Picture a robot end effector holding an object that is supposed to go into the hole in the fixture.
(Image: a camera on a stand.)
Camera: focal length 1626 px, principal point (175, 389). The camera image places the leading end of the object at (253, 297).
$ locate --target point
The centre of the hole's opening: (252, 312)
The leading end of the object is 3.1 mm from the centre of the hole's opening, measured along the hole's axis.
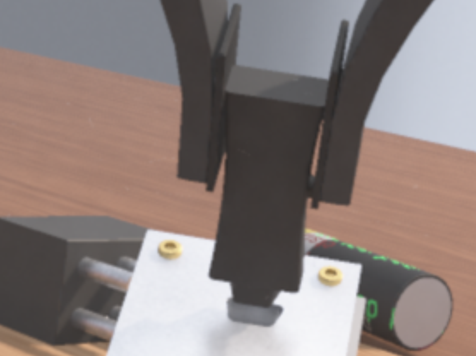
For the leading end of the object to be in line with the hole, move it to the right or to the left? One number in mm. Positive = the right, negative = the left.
0.3
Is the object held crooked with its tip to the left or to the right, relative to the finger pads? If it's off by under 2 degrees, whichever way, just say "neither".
neither
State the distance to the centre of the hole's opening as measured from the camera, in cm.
30.5 cm
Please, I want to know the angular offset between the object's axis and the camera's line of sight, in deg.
49
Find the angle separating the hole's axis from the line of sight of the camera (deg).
48
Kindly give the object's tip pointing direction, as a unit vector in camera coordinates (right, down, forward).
[-0.05, 0.71, 0.70]
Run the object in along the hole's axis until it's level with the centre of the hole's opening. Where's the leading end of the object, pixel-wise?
(251, 309)
